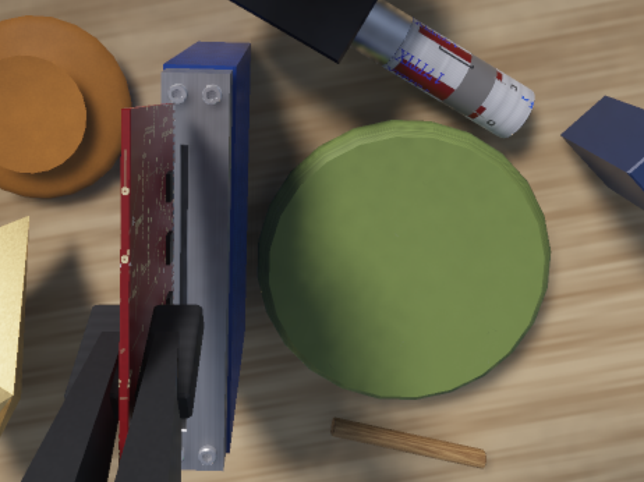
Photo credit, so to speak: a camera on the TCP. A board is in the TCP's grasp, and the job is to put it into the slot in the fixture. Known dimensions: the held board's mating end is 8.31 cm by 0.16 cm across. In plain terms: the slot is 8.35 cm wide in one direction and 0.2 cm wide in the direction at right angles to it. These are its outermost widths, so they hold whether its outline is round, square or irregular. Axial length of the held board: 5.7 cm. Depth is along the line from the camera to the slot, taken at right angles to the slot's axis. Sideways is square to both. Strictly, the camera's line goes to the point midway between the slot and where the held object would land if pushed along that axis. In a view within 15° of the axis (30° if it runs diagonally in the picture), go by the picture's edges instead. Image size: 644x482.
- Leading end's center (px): [171, 269]
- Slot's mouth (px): [183, 292]
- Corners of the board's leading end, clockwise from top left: [168, 110], [174, 110], [173, 431], [167, 432]
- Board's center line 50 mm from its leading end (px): [132, 352]
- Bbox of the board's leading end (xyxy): [167, 110, 174, 432]
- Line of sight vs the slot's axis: 29°
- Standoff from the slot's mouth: 15 mm
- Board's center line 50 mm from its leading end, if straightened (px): [115, 404]
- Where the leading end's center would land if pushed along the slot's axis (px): [181, 244]
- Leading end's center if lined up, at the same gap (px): [173, 321]
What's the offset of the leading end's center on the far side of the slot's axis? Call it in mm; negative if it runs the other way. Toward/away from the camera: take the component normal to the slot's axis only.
-13
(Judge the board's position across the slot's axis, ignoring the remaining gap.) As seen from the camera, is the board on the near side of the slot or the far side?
near
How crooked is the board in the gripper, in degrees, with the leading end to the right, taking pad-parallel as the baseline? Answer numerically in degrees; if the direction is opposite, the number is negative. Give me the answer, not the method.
-3
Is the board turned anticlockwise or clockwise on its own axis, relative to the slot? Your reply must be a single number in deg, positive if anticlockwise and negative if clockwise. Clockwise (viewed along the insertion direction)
+2
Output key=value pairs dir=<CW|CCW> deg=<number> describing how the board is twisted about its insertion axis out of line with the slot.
dir=CCW deg=2
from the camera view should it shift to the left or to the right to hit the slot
to the right
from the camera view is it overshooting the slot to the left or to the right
to the left
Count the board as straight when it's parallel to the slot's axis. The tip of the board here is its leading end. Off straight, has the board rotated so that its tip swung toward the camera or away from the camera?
Away from the camera
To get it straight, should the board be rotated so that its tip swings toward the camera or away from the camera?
Toward the camera
